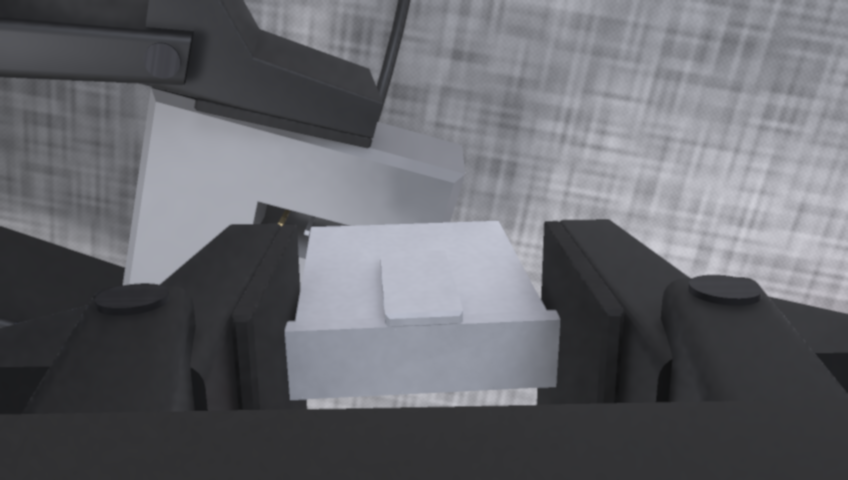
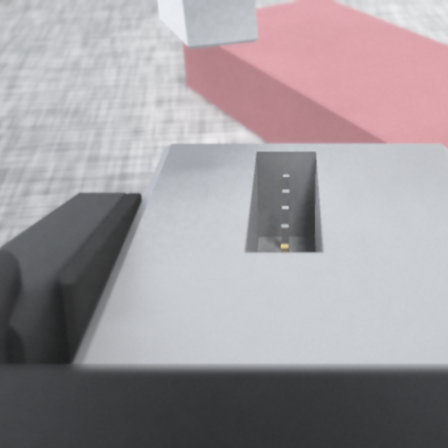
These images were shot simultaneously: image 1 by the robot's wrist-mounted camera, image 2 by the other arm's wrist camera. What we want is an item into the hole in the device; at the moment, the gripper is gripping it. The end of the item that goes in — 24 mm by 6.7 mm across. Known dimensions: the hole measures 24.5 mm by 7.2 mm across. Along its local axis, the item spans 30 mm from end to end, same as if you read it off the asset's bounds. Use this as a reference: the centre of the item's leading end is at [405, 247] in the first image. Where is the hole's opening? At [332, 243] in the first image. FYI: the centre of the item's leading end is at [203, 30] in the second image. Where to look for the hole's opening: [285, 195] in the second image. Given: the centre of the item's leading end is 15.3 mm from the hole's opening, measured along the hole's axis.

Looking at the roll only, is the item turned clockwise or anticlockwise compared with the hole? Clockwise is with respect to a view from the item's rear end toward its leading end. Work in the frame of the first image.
anticlockwise
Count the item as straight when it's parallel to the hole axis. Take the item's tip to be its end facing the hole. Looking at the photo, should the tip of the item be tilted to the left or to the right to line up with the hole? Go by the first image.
To the right.
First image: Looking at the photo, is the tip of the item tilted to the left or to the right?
To the left.
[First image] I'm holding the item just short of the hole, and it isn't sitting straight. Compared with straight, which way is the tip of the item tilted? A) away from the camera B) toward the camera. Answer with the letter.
A
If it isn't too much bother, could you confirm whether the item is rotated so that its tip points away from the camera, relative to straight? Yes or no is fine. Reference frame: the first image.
Yes
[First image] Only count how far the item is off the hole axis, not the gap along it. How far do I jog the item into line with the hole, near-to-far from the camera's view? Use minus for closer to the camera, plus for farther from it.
+8.4 mm
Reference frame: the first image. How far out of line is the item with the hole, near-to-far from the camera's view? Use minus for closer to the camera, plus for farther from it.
-8.4 mm
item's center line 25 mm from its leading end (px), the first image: [421, 337]
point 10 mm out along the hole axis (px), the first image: [323, 271]
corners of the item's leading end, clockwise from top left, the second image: [160, 21], [214, 15], [258, 42], [188, 49]
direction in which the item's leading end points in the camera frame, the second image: [0.07, 0.92, 0.39]
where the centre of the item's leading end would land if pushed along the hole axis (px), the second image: [210, 160]
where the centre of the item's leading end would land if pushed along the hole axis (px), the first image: [409, 206]
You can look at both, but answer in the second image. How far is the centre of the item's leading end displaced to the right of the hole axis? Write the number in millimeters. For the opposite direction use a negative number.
-8.2
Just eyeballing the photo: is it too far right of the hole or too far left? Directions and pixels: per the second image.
It's too far left.
